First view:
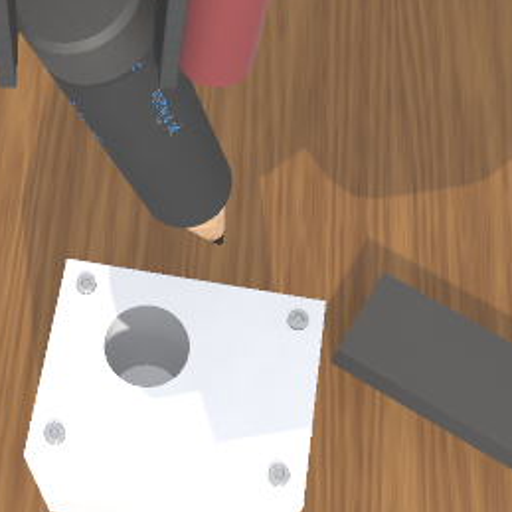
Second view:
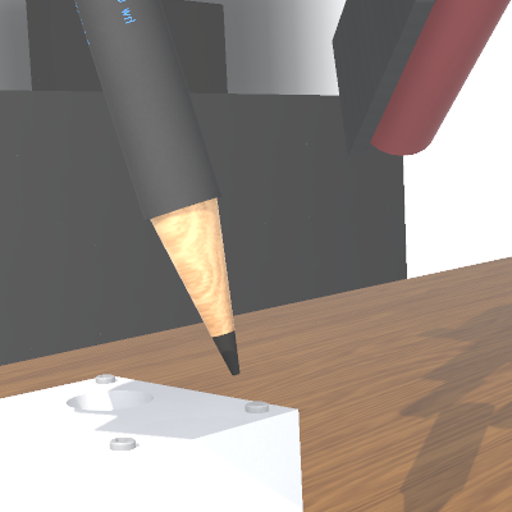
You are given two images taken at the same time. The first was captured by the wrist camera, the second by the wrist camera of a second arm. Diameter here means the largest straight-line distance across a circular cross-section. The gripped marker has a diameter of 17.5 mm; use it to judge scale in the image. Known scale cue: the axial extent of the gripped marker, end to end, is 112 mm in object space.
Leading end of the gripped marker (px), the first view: (219,241)
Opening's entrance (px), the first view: (146,345)
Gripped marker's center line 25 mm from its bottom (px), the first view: (198,205)
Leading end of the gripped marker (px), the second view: (236,374)
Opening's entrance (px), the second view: (109,400)
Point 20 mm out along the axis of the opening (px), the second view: (103,305)
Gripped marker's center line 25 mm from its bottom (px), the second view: (201,264)
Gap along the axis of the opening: 2.4 mm
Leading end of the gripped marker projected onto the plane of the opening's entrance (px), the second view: (236,385)
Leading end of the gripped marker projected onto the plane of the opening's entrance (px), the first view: (218,245)

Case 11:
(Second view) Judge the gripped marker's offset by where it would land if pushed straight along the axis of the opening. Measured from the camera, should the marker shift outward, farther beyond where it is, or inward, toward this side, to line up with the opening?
Inward

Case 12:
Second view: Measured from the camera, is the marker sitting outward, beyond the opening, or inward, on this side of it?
Outward

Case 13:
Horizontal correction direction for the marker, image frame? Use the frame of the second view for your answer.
left

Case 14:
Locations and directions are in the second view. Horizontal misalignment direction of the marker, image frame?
right

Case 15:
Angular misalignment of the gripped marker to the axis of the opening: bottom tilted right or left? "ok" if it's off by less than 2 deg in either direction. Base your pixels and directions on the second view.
Right

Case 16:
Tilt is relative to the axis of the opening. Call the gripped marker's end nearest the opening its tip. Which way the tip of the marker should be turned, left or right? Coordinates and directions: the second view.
It should be turned to the left.

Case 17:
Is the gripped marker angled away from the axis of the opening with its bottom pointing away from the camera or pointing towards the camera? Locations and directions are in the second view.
Towards

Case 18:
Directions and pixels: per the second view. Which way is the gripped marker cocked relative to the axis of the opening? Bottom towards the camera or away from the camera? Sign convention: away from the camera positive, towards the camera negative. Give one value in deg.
-3

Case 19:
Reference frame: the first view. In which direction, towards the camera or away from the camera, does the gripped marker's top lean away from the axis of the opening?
Towards

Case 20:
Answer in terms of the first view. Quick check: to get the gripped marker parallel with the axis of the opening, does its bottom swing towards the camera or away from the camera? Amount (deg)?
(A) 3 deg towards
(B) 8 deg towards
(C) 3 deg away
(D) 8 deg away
B
